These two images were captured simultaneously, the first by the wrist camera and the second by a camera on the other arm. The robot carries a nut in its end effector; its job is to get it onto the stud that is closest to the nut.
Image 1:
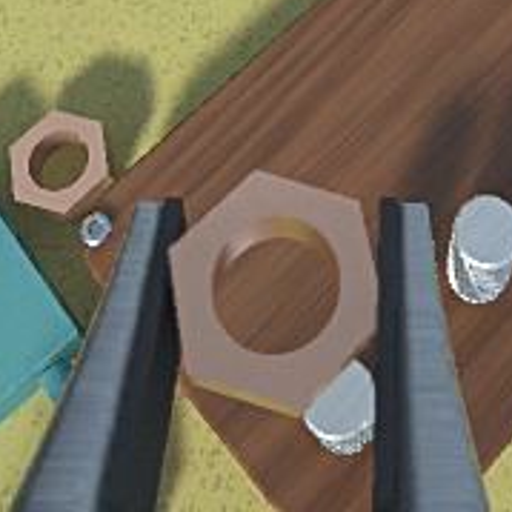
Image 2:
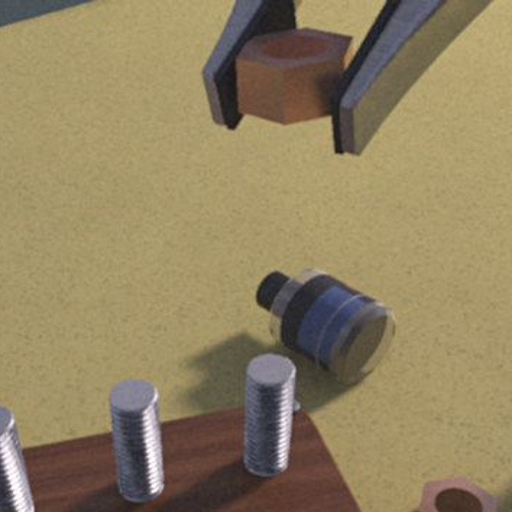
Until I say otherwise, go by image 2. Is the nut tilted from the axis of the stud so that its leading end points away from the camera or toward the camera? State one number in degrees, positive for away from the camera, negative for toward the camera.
-2
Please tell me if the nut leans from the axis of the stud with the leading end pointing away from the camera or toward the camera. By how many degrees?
2° toward
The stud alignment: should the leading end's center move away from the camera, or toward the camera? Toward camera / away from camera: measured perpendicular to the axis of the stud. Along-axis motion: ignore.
away
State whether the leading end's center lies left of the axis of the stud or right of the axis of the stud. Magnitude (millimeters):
1.8 mm right
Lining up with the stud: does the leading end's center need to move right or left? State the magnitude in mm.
1.8 mm left
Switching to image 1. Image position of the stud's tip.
(337, 396)
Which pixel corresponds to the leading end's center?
(277, 300)
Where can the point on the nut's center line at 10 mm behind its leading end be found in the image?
(276, 283)
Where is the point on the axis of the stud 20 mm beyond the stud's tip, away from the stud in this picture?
(330, 381)
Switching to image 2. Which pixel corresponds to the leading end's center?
(295, 102)
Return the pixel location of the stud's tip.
(271, 368)
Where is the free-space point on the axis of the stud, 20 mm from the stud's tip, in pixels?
(274, 301)
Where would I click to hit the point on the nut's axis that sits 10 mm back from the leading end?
(295, 48)
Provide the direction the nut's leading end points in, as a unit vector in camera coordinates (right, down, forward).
[0.11, 0.77, 0.63]
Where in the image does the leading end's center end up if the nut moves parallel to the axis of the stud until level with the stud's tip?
(277, 378)
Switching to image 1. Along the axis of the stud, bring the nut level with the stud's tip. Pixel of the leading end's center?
(318, 378)
